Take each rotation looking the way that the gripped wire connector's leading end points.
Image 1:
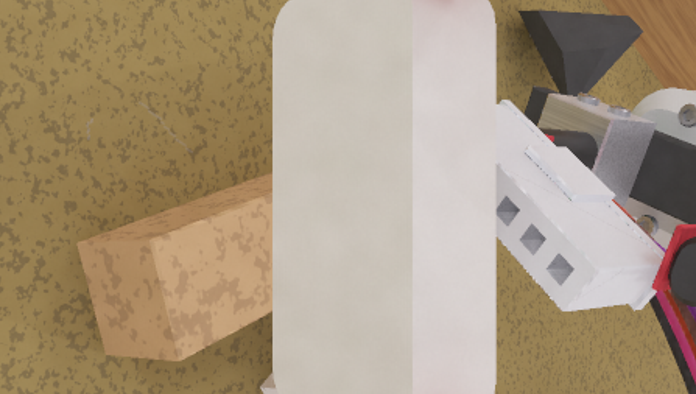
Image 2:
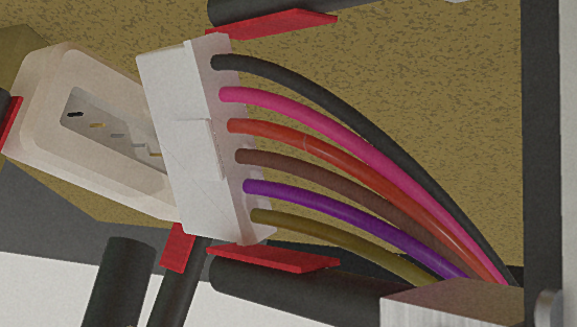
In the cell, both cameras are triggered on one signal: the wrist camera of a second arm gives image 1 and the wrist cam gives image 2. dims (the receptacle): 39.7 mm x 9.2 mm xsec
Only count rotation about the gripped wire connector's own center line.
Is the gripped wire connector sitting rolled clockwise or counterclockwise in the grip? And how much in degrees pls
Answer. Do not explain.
counterclockwise, 18°
